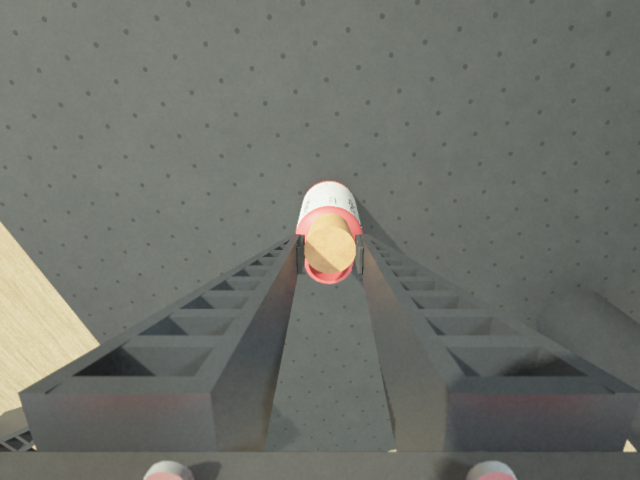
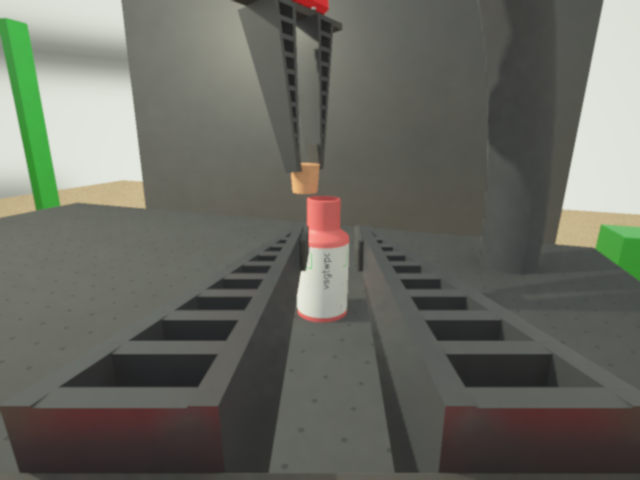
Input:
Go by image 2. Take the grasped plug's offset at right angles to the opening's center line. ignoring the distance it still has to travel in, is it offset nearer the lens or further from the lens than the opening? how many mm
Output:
further from the lens, 12.4 mm

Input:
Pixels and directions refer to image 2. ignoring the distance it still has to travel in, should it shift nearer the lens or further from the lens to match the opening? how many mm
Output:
nearer the lens, 12.4 mm

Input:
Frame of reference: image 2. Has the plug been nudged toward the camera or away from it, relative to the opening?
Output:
Away from it

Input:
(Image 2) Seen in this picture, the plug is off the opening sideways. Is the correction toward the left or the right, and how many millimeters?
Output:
Toward the right, 15.9 mm
